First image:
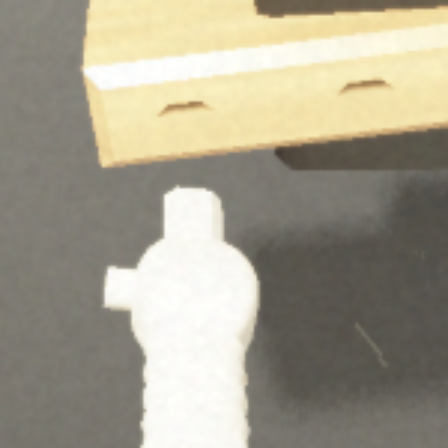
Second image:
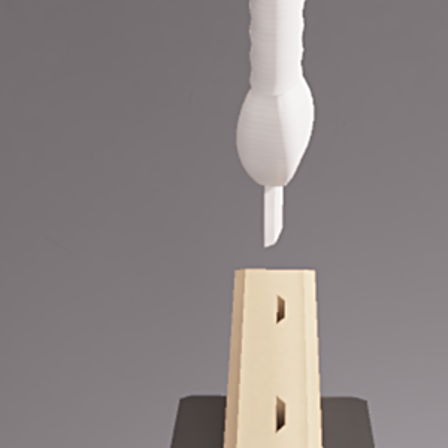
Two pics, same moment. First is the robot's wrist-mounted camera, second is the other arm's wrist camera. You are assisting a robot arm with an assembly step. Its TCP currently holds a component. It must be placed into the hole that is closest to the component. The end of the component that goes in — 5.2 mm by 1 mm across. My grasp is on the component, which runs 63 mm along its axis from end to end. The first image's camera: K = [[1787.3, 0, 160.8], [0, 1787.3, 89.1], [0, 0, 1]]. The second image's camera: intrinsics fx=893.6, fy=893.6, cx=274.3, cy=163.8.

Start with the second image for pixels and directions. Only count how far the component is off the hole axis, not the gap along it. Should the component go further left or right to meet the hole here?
right
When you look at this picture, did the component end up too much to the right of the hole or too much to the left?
left
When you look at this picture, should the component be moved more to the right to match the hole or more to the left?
right
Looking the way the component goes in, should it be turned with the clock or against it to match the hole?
Against it
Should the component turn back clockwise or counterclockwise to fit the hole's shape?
counterclockwise
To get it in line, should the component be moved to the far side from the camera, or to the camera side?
To the far side from the camera, 1 mm.
